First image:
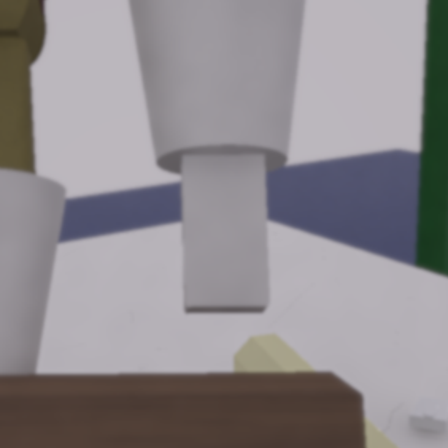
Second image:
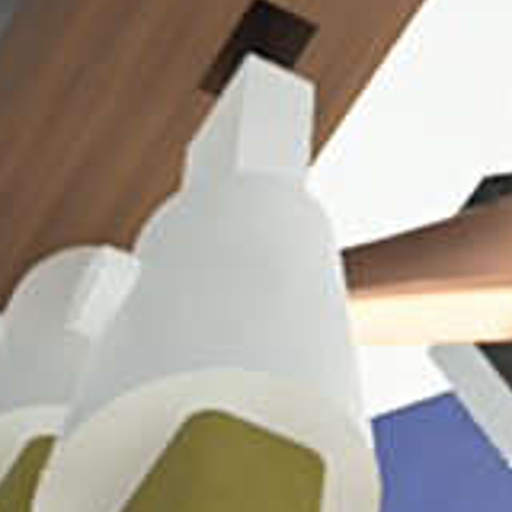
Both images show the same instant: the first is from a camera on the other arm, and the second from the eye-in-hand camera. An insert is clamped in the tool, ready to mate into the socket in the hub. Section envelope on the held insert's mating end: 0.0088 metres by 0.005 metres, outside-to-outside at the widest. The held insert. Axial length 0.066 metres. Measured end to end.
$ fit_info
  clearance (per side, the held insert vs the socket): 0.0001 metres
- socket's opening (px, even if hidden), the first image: (227, 378)
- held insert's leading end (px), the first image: (225, 310)
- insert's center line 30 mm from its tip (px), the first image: (218, 49)
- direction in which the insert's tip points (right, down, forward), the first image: [0.01, 0.97, -0.24]
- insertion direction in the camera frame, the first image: [0.01, 0.97, -0.24]
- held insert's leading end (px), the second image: (250, 113)
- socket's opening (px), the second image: (257, 57)
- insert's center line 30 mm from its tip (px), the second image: (215, 419)
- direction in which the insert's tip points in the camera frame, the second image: [-0.01, -0.47, 0.88]
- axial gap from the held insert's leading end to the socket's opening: 7 mm
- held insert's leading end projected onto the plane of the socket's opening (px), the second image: (257, 57)
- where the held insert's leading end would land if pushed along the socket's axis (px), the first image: (227, 378)
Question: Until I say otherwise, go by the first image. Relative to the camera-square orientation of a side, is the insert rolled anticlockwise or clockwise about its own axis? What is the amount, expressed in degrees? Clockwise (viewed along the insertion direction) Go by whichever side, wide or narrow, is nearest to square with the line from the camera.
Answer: anticlockwise, 5°
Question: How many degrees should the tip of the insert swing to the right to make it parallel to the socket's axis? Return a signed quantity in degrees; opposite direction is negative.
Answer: 0
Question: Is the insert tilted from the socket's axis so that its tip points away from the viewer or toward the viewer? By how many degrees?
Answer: 0°
